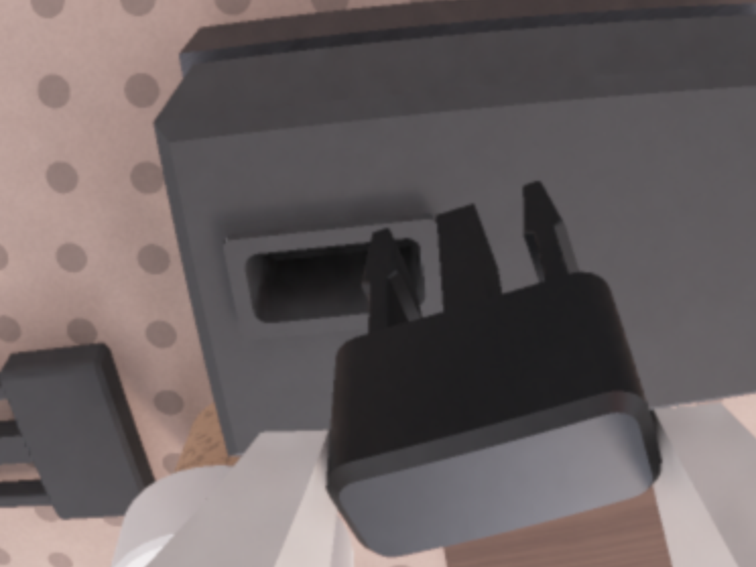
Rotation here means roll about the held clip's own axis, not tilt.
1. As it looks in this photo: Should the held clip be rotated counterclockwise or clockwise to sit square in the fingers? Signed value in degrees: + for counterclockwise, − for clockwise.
-14
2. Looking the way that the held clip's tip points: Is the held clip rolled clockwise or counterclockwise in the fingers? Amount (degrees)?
14 degrees counterclockwise
